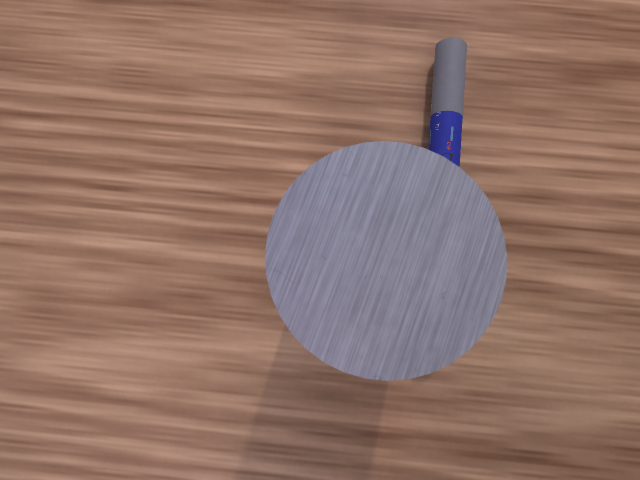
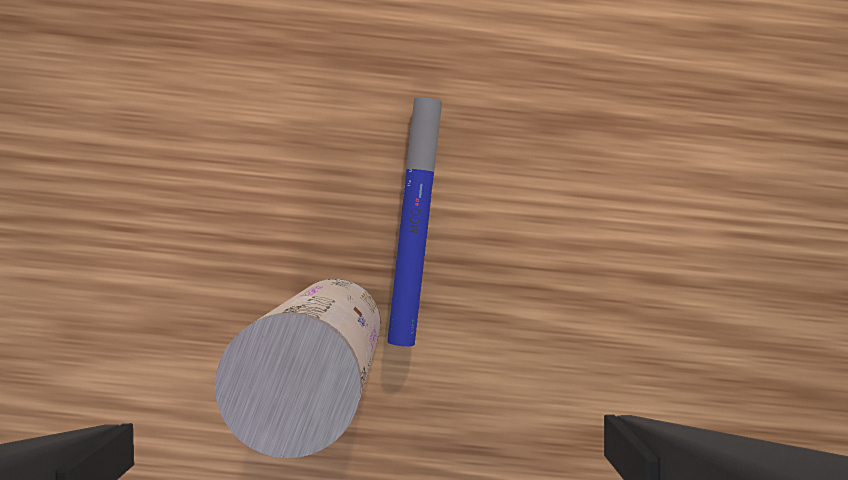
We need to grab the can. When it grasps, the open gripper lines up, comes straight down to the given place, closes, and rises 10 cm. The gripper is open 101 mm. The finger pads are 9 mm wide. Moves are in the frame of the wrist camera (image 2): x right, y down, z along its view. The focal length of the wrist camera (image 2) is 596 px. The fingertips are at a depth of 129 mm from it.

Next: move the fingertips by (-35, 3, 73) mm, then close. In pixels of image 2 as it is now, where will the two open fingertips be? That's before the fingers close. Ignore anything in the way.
(136, 377) and (435, 372)

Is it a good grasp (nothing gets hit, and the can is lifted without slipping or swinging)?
No.

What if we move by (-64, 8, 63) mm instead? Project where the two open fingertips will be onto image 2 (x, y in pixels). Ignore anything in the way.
(31, 401) and (347, 396)

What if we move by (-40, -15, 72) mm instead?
(120, 326) and (421, 322)

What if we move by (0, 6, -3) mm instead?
(125, 475) and (605, 465)

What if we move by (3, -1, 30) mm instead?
(201, 400) and (581, 393)
